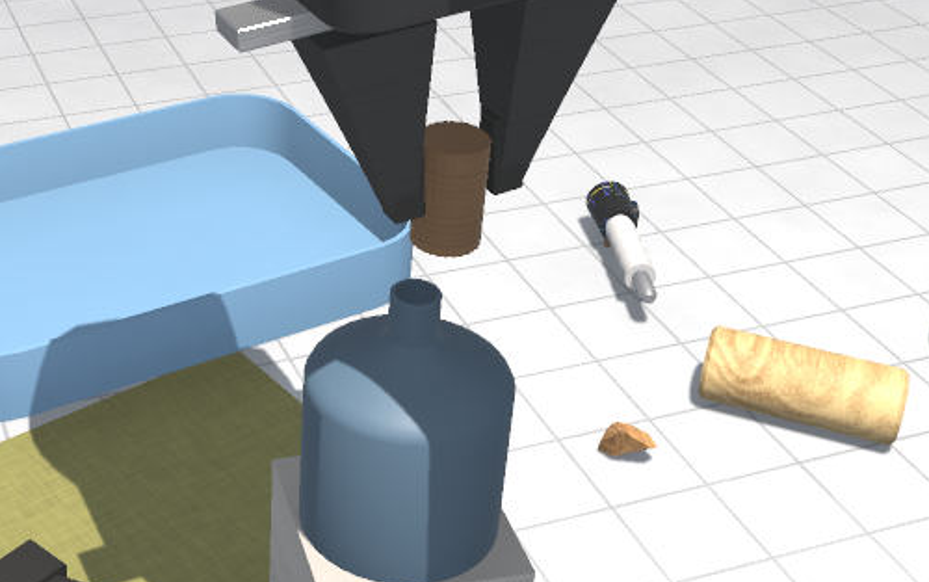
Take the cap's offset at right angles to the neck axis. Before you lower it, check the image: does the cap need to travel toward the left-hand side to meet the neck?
Yes
